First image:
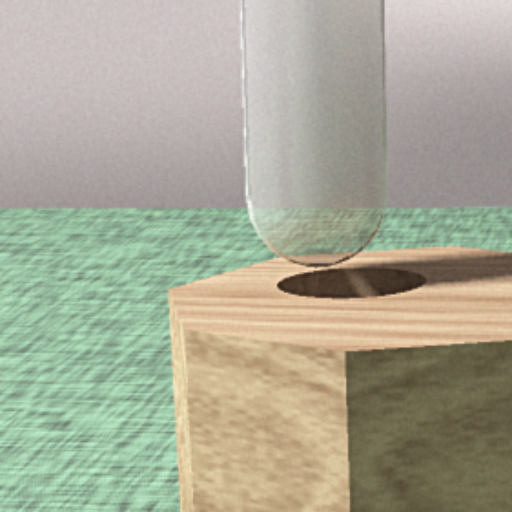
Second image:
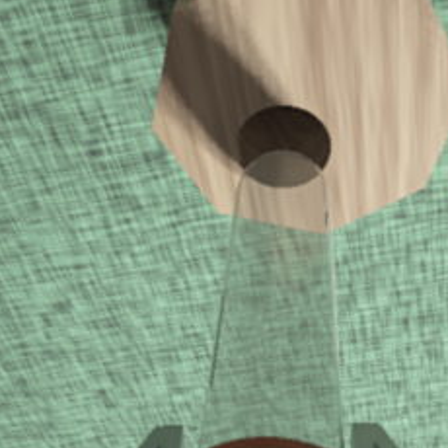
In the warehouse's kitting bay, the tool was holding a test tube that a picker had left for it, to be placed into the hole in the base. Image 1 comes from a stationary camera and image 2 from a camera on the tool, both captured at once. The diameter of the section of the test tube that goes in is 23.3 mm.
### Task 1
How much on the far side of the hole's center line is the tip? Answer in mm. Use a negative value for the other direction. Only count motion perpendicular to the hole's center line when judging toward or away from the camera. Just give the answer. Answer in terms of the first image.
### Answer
2
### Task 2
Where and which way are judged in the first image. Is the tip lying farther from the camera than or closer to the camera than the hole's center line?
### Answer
farther
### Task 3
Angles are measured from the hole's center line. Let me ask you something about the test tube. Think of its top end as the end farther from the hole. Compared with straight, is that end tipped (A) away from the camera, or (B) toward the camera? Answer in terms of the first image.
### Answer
A
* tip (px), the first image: (318, 265)
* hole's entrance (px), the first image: (351, 282)
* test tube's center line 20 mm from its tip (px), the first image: (315, 144)
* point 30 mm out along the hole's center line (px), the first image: (345, 100)
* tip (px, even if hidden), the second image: (283, 173)
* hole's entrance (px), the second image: (283, 148)
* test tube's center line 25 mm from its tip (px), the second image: (281, 232)
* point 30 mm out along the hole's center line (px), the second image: (285, 217)
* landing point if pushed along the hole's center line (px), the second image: (283, 167)
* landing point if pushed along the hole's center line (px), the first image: (319, 281)
